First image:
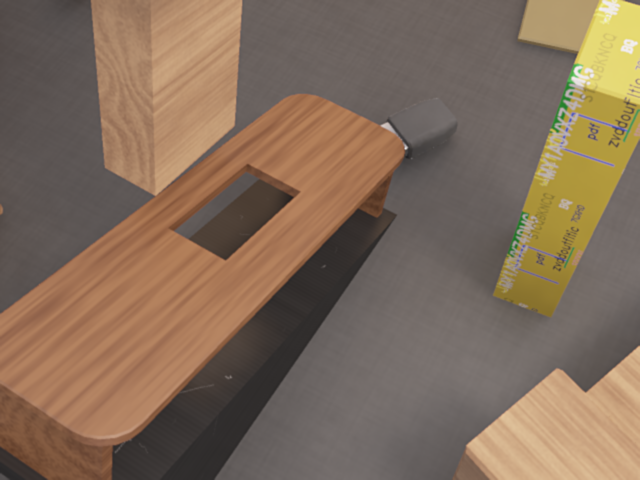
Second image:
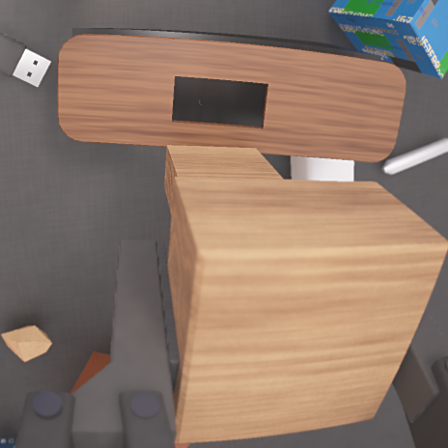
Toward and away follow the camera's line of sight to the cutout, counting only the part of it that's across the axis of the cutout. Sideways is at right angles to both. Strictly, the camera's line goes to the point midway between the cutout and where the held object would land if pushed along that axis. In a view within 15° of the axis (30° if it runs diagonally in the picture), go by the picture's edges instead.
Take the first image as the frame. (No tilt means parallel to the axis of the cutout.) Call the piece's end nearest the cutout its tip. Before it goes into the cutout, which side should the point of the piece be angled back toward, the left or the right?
It should be angled back toward the left.
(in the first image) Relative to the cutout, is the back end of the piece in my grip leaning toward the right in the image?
No
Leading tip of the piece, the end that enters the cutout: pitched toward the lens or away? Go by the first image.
Away
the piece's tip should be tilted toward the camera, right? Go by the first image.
yes
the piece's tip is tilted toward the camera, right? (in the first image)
no
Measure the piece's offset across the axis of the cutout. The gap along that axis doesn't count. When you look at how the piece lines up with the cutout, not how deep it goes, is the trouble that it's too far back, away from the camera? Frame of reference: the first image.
Yes
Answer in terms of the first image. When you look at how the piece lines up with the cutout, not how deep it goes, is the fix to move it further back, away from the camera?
No
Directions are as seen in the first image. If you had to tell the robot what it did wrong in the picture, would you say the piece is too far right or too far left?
I'd say it's too far left.
